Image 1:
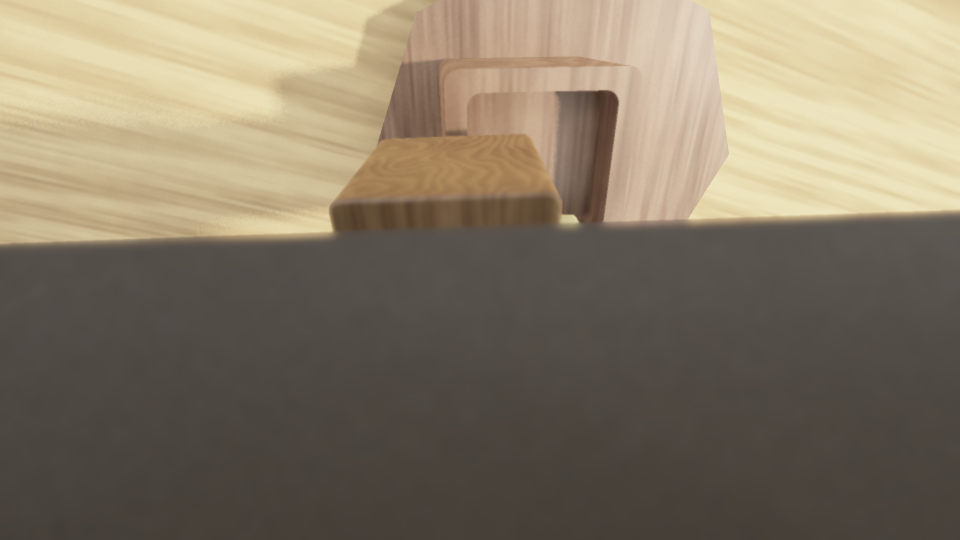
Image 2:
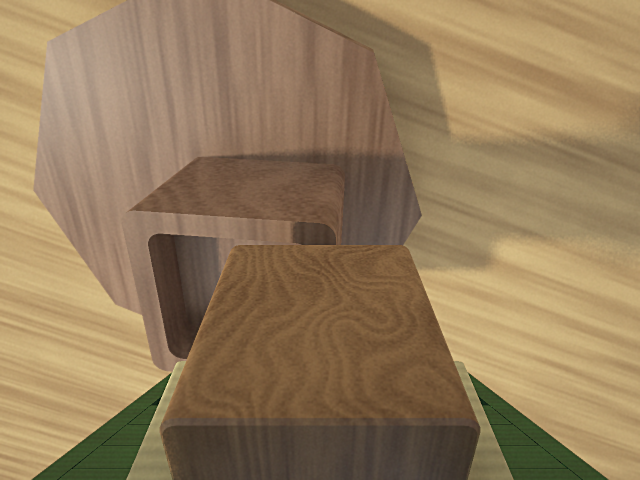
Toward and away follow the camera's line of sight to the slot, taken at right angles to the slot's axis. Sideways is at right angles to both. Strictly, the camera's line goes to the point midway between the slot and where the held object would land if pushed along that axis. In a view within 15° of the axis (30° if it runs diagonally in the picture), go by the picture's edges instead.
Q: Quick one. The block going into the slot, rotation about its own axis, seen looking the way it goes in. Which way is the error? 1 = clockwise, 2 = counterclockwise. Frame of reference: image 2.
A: 2

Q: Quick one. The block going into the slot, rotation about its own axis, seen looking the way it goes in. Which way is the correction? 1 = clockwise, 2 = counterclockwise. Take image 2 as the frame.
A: 1

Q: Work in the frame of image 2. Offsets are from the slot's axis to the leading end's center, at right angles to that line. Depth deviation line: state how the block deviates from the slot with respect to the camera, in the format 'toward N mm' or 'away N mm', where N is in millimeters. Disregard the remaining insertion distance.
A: toward 11.6 mm

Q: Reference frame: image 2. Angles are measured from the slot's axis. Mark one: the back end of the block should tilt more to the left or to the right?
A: left

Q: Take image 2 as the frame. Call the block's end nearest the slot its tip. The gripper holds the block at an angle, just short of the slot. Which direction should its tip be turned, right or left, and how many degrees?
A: Right, 5 degrees

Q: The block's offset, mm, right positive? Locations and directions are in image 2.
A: 18.3 mm

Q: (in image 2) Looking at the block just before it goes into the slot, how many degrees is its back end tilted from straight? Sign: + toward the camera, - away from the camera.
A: +2°

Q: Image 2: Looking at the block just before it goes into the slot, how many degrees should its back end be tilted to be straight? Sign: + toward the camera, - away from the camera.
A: -2°

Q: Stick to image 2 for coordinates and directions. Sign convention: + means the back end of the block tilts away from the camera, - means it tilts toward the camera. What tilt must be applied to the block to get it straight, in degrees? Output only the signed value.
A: +2
